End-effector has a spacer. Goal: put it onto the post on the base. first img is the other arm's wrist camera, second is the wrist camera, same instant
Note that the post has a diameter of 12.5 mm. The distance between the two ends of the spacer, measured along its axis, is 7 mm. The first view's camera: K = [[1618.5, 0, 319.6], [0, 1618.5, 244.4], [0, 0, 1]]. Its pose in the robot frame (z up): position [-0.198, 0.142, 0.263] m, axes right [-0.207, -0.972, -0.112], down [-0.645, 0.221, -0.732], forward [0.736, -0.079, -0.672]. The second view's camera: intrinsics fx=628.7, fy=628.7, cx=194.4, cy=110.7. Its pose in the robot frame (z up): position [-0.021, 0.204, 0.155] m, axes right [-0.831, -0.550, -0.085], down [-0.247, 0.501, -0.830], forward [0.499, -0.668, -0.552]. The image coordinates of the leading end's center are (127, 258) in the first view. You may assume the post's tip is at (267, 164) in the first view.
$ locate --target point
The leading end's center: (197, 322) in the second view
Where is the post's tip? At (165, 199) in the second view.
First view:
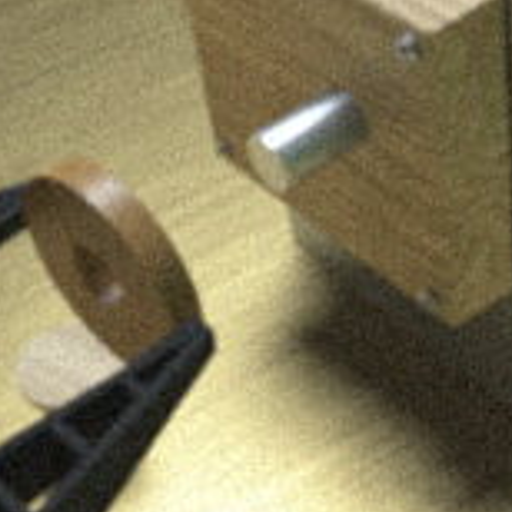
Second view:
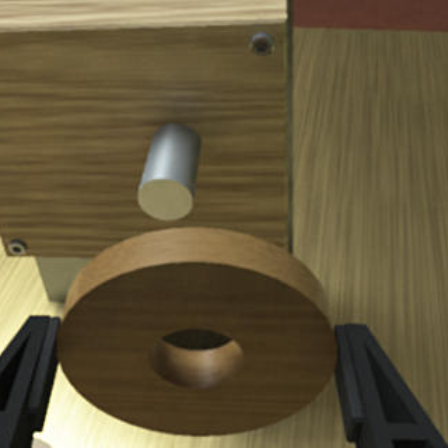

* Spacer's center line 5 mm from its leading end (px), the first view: (105, 273)
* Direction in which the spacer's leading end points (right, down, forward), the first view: [0.71, -0.53, 0.46]
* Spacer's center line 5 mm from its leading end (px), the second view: (196, 349)
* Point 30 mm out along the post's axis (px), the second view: (142, 309)
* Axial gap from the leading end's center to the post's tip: 40.1 mm
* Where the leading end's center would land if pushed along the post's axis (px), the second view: (216, 165)
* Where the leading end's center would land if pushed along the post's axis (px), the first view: (300, 153)
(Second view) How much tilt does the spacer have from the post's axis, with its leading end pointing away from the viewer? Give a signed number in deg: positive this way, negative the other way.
1
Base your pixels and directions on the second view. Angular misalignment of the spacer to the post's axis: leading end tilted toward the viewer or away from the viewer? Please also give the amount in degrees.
1° away
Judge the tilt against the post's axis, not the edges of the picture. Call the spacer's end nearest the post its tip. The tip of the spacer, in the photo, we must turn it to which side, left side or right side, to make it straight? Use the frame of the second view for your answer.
right
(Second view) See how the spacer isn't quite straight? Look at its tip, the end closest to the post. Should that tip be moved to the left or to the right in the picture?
Right
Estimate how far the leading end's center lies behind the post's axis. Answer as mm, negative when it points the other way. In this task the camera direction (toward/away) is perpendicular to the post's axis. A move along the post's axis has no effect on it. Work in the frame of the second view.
-12.2
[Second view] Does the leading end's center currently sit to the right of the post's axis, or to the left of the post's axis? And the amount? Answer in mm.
9.7 mm right
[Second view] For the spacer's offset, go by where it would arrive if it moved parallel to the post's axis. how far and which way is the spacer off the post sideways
9.7 mm right
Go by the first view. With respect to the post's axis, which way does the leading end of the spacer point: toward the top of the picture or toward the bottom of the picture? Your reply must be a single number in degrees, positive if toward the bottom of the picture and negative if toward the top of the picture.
-3
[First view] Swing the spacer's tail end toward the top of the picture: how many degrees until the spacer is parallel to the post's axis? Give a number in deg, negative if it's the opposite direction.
3
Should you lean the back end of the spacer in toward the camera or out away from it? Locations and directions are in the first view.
away
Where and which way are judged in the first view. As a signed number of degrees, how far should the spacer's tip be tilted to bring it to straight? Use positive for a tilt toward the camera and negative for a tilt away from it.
+4°
